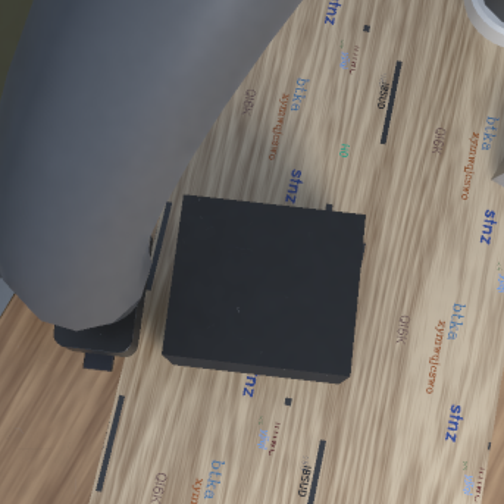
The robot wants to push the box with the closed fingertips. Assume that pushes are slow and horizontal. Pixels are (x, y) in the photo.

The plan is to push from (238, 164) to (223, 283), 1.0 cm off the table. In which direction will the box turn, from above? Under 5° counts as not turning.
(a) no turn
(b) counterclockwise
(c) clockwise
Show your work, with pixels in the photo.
In the photo, it goes mostly down.
The center of mass is at (264, 293). Projected to the push's height, it's at (264, 300).
The push's line passes left of the center of mass.
Pushing down, left of the center of mass, turns it counterclockwise.
Answer: b
